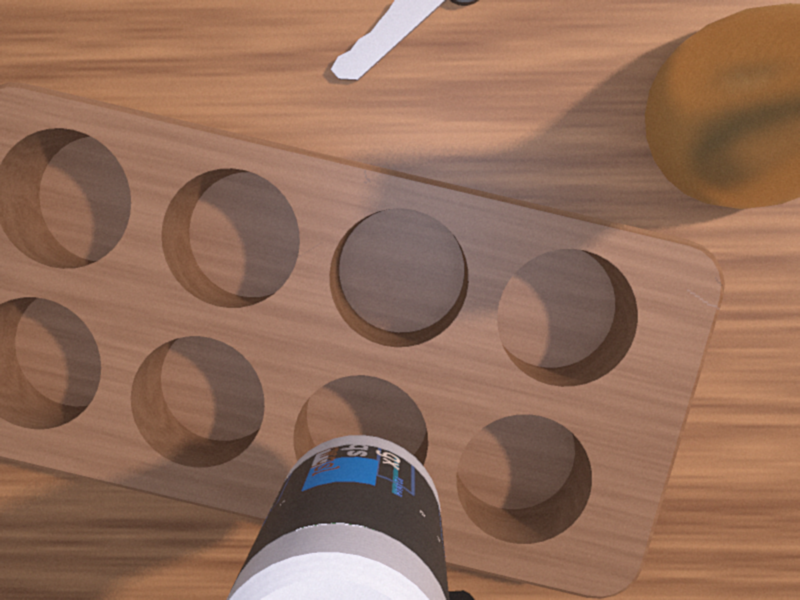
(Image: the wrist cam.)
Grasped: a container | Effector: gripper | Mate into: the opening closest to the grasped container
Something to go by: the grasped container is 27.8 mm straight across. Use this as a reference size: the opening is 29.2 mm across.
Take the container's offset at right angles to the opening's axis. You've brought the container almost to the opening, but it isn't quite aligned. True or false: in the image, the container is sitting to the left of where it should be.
False
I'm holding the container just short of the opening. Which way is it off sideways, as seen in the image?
Right.
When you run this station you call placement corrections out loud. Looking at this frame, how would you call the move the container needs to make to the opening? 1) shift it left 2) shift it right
1
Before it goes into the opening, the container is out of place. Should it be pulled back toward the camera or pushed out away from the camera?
Pulled back
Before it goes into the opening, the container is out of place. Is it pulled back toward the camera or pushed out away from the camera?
Pushed out
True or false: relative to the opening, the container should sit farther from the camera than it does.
False
